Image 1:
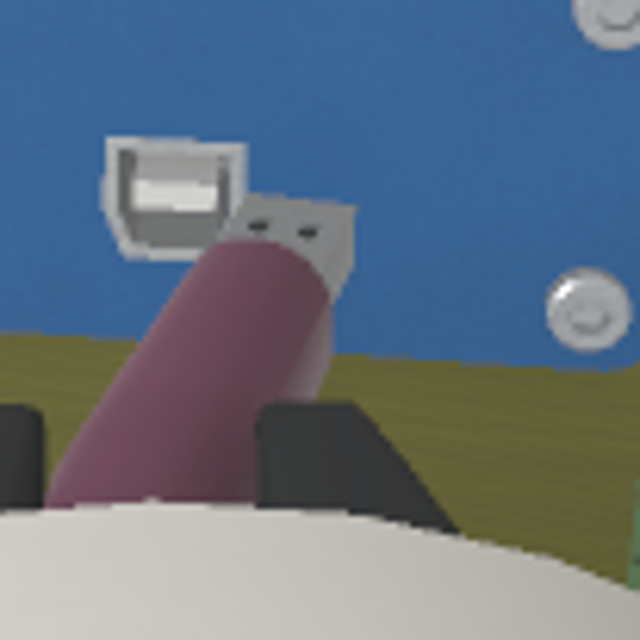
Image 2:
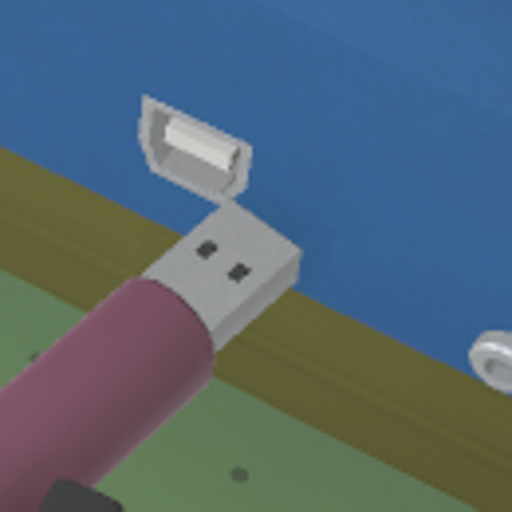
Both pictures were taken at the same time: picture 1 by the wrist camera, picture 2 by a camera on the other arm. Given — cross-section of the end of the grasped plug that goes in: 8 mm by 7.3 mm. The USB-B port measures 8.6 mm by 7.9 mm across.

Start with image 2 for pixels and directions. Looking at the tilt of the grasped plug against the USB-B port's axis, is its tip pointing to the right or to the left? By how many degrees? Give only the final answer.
right, 12°
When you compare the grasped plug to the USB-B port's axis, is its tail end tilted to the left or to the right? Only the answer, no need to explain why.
left
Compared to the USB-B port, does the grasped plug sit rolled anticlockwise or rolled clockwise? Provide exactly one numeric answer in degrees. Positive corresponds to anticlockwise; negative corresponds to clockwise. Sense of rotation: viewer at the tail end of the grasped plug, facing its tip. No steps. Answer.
2
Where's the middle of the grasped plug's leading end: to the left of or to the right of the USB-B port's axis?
right
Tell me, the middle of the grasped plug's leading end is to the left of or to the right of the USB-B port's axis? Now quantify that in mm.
right, 10 mm
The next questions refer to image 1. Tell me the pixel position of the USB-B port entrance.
(173,200)
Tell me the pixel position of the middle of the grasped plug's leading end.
(301,244)
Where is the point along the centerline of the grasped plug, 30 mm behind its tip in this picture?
(182,452)
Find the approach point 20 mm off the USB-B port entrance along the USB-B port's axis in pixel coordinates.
(150,327)
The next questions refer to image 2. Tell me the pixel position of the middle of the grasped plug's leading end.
(263,248)
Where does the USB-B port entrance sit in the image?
(192,155)
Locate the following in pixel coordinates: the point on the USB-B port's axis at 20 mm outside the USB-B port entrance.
(79,315)
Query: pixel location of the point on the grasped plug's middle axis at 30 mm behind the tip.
(24,458)
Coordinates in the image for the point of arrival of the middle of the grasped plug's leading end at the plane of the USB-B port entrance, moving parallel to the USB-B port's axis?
(292,205)
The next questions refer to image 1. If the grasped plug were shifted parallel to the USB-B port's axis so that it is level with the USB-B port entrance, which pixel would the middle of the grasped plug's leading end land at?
(302,212)
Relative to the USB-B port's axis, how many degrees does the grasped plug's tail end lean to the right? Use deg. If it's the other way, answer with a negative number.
-13
